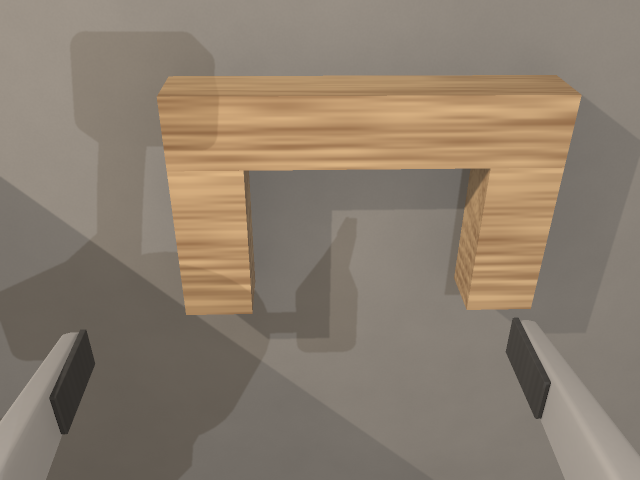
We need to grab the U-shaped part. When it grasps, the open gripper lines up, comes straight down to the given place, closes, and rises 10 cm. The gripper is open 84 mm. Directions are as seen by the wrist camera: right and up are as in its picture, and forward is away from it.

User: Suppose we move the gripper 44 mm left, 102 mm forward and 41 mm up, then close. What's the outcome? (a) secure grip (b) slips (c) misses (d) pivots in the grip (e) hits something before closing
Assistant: a

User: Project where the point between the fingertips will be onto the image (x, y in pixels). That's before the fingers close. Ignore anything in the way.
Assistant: (190, 182)
